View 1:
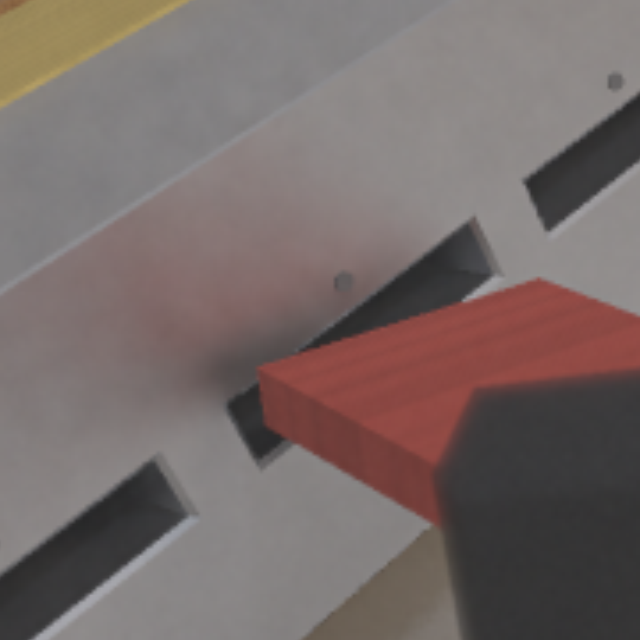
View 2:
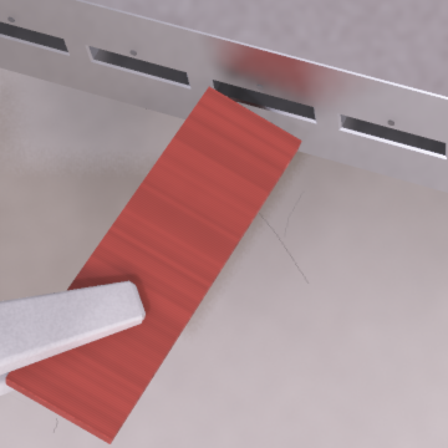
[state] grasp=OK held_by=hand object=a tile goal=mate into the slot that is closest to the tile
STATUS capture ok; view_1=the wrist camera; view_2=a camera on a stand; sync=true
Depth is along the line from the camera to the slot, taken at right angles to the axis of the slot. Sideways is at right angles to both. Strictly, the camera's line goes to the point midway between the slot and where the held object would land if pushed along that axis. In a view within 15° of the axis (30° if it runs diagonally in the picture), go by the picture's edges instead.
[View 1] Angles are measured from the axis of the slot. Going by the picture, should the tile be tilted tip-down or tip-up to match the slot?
tip-down
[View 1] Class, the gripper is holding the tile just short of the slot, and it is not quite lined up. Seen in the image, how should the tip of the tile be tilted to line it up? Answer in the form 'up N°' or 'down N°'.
down 7°
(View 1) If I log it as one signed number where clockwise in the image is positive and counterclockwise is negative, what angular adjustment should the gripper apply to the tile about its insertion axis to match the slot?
-18°
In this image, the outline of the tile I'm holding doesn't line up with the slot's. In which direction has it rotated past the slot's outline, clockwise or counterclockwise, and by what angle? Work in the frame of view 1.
Clockwise, 18°.
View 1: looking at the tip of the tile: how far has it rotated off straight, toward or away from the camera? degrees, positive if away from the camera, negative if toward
+4°
